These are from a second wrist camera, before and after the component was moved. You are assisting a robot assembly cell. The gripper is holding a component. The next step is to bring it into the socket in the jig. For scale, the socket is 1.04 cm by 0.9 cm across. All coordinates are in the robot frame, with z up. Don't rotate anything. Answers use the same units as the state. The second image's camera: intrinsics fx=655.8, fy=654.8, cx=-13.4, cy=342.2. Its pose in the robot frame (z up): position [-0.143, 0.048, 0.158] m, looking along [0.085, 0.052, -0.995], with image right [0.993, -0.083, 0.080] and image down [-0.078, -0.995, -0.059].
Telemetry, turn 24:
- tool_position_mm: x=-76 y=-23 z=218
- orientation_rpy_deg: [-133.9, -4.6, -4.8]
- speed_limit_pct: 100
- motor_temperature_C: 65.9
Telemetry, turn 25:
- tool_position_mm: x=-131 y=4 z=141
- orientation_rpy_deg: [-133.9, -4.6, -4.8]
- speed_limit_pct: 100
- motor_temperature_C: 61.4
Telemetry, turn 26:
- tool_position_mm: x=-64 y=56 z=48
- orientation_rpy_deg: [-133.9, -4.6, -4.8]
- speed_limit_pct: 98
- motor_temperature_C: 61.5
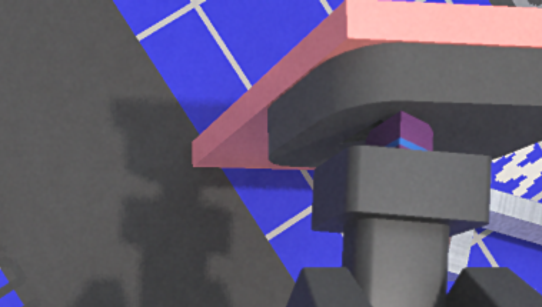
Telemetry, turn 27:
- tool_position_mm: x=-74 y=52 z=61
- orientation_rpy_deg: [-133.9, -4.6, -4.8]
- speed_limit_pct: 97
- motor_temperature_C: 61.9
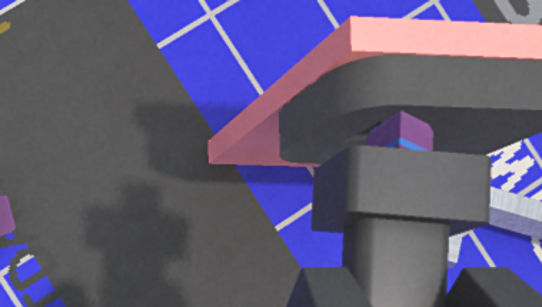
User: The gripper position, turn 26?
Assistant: x=-64 y=56 z=48
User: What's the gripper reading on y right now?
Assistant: 52
